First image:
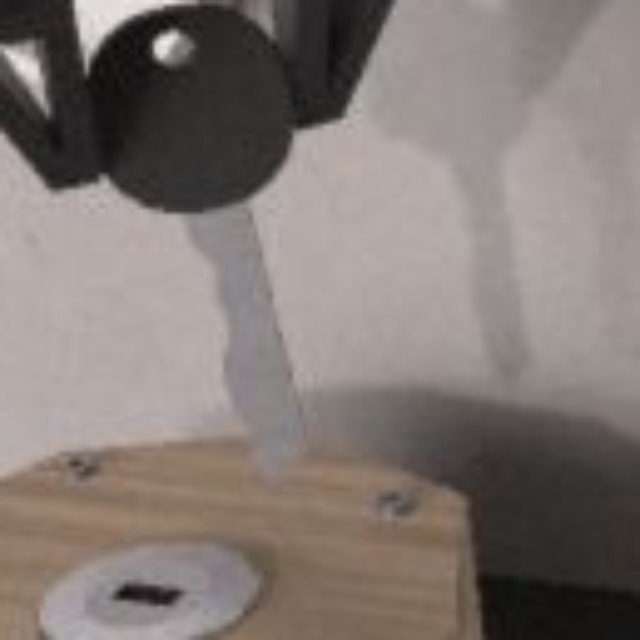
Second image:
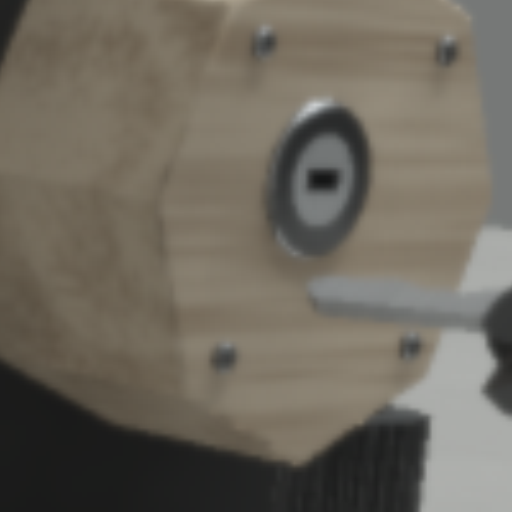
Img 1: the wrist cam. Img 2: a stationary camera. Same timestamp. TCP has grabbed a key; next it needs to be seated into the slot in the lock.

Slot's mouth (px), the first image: (148, 594)
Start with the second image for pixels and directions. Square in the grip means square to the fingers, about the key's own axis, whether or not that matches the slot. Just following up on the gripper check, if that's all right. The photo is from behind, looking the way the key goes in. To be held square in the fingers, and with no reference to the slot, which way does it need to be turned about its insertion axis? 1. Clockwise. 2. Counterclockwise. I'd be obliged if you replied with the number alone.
2
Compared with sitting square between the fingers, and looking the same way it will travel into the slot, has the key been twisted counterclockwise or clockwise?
clockwise
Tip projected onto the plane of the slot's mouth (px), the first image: (291, 535)
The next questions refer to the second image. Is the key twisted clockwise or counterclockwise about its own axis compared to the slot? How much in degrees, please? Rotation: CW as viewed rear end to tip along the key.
Counterclockwise, 29.4°
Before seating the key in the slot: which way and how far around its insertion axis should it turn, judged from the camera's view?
clockwise 29.4°
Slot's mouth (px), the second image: (322, 180)
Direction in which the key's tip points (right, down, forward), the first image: [0.18, 0.92, 0.36]
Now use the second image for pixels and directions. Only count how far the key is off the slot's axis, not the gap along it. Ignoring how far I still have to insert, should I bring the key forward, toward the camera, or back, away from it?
I should bring it back.
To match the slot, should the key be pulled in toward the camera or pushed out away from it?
Pushed out
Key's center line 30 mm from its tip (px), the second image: (503, 312)
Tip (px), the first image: (282, 474)
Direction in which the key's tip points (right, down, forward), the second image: [-0.89, -0.04, 0.45]
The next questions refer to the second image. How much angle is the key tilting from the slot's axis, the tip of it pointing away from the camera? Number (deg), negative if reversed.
-3.2
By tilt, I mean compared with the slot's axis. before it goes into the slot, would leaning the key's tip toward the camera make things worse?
yes
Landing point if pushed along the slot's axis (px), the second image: (271, 283)
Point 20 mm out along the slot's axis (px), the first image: (114, 405)
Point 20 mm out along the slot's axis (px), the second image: (440, 201)
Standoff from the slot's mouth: 7.0 mm
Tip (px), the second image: (311, 291)
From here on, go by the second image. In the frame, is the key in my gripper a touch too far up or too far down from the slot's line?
down
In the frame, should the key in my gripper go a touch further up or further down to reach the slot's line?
up
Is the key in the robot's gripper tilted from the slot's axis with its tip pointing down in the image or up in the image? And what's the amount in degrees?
Down, 4.3°
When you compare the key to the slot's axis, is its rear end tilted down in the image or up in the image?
Up
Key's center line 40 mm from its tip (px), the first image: (186, 94)
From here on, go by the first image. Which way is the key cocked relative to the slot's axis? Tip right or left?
Right
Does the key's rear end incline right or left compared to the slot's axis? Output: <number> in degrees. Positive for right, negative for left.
-5.2
